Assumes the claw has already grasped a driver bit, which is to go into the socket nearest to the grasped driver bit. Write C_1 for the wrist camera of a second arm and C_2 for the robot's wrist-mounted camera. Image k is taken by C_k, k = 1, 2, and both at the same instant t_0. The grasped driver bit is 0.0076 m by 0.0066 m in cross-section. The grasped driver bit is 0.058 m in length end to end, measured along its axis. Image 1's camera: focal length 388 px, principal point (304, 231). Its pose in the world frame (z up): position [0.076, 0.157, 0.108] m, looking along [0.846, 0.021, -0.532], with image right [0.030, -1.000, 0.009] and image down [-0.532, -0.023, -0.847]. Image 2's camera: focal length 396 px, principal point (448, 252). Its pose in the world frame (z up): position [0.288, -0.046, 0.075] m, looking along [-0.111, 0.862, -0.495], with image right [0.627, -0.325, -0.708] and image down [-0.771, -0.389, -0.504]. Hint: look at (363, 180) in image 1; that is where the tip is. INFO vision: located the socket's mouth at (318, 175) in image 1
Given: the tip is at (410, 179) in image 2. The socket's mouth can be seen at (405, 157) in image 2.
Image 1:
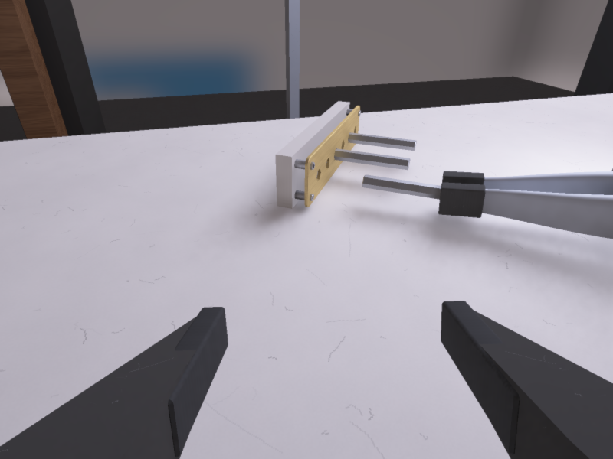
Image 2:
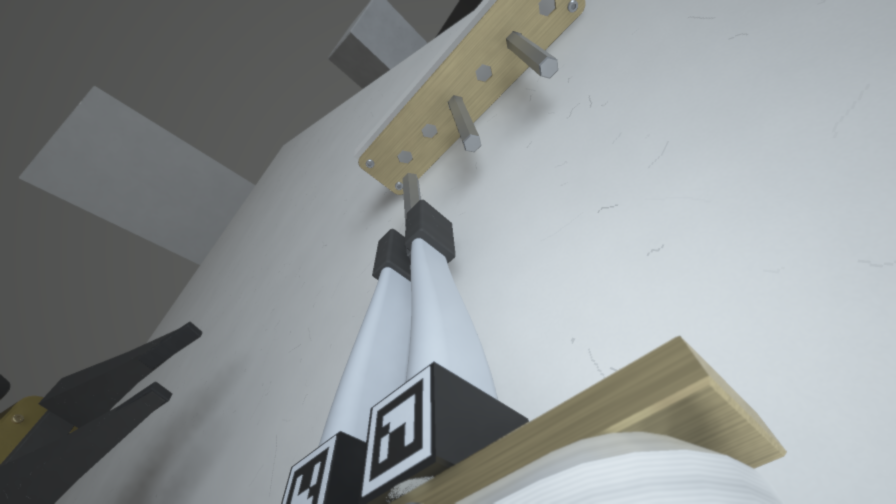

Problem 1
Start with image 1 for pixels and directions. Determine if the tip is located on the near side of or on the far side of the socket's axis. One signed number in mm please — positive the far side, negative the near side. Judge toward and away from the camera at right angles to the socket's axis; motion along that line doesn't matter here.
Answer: 2
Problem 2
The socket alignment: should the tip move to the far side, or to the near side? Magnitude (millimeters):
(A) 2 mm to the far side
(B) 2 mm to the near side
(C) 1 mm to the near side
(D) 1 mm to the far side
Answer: B
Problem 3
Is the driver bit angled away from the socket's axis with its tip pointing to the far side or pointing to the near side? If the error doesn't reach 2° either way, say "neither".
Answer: neither
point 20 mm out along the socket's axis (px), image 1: (351, 180)
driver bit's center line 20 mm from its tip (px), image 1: (398, 186)
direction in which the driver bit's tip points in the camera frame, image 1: [-0.94, -0.19, 0.28]
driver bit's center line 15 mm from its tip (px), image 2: (412, 195)
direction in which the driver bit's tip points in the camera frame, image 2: [-0.12, -0.61, 0.78]
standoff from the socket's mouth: 27 mm
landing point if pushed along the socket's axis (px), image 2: (408, 155)
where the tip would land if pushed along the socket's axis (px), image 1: (319, 174)
